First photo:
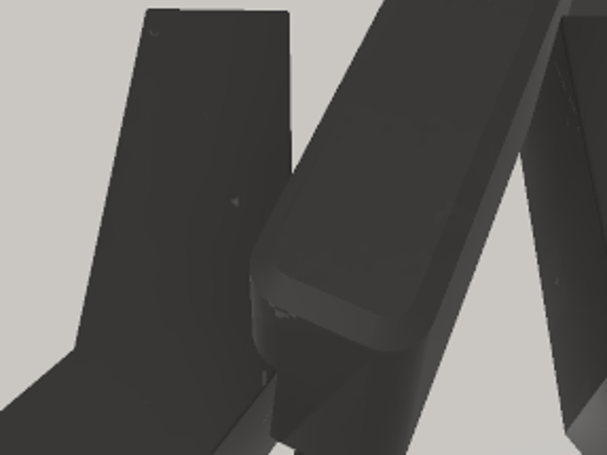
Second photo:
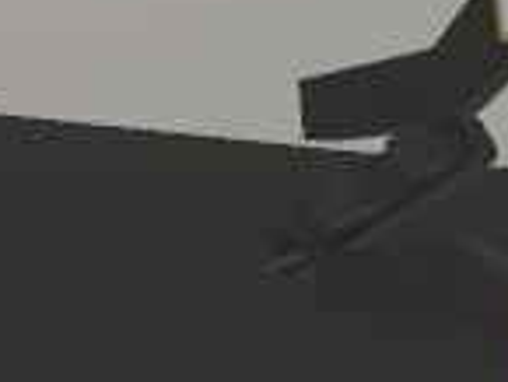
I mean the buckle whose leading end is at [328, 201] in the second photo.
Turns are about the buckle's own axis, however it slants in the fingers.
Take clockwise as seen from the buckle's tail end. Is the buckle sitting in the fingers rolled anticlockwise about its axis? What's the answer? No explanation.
No
